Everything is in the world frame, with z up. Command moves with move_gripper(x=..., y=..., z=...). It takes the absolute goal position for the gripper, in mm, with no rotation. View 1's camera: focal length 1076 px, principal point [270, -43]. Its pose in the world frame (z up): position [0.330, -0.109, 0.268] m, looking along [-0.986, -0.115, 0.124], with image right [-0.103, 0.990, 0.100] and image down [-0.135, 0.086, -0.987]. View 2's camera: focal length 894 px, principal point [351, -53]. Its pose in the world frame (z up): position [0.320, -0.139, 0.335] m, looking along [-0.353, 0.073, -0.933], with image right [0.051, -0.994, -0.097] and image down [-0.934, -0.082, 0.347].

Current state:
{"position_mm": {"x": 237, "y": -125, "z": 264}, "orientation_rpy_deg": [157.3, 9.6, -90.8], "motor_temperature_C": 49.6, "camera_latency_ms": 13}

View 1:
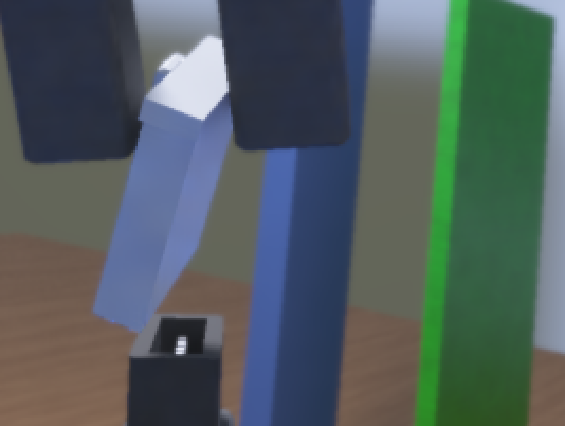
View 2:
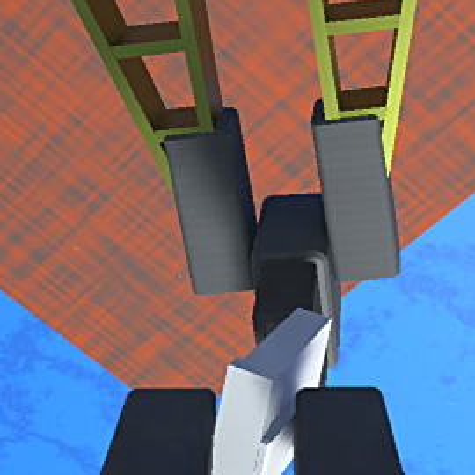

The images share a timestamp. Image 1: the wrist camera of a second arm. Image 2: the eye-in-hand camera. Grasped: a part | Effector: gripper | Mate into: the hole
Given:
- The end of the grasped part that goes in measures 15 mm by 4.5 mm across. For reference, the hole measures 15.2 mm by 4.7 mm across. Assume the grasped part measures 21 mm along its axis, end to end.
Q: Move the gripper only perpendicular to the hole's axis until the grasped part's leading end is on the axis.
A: move_gripper(x=232, y=-123, z=264)

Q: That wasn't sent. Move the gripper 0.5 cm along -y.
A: move_gripper(x=237, y=-130, z=264)
